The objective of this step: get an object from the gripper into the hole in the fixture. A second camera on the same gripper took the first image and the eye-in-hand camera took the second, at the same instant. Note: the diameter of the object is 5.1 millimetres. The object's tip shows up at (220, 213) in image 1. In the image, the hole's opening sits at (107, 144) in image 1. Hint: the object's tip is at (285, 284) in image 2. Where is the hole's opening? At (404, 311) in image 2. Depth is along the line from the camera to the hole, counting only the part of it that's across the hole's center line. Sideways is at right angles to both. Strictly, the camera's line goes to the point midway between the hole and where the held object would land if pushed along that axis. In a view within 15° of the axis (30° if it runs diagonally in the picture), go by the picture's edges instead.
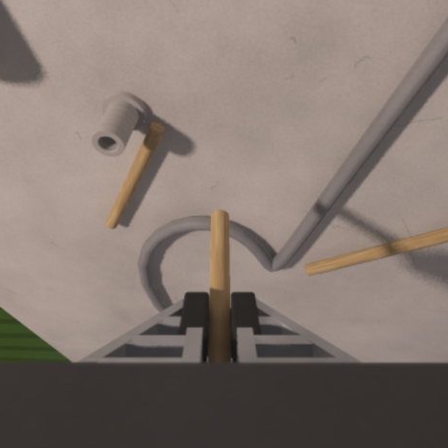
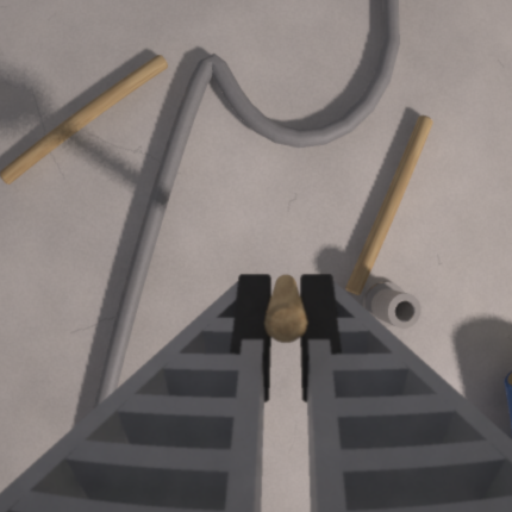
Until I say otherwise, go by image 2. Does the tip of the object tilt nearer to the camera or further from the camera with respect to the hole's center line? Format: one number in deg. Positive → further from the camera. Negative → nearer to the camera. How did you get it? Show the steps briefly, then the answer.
Tip at (285, 284)
50 mm back along its center line: (285, 312)
If it were straight, that would be at (337, 311)
The difference has a component of 47.1 px nearer to the camera
At about 6.76 px/mm, that's 47.1 / 6.76 = 7.0 mm
Its back end leans asin(7.0 / 50) = 8° that way, so its tip points further from the camera
So: 8
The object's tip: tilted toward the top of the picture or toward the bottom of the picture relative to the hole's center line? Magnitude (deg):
3° up
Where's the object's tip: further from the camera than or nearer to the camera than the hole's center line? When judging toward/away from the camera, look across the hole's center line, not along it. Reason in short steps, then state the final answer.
Image 2: tip at (285, 284), hole at (404, 311)
Image 1: tip at (220, 213), hole at (107, 144)
Let g be the gap along the axis, d the offset away from image 2's camera, and s the offset downward in image 2
s ≈ 4.7 mm
In image 2 it looks -28.6 mm out along the axis: 0.39 g + 0.92 d - 0.04 s = -28.6
In image 1 it looks 4.0 mm out along the axis: 0.73 g + 0.08 d - 0.68 s = 4.0
Solving: g = 13.9 mm, d = -36.8 mm
So: Nearer
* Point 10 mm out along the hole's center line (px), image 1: (96, 167)
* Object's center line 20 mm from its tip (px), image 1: (219, 274)
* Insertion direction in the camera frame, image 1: [0.15, -0.71, 0.69]
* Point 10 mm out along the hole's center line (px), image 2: (418, 315)
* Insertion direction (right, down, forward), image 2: [-0.15, 0.01, 0.99]
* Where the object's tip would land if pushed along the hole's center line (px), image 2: (277, 280)
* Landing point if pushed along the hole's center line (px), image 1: (227, 179)
